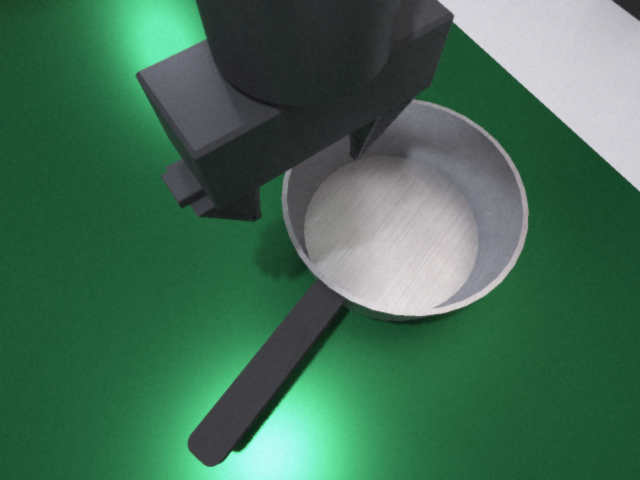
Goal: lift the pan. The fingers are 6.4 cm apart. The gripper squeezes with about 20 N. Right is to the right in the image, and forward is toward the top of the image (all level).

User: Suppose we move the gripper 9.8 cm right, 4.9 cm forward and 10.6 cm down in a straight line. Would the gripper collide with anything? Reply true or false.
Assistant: true
